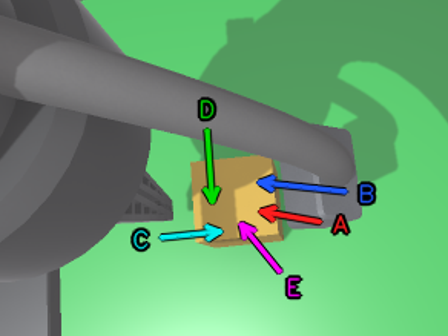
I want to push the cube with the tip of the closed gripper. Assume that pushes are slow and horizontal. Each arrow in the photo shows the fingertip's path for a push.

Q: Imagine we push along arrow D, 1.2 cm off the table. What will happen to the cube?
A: It slides, and turns counterclockwise by about 35° (seen from above).
